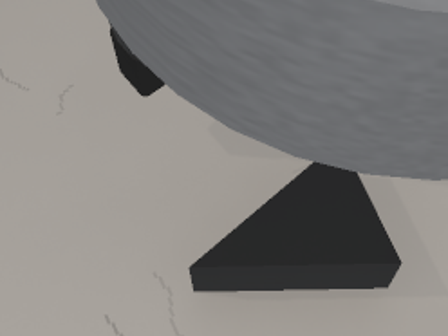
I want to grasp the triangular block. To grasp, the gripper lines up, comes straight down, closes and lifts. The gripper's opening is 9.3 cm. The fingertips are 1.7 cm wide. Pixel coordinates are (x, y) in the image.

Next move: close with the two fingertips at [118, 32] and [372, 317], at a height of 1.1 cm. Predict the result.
It's held firmly, and lifts cleanly.
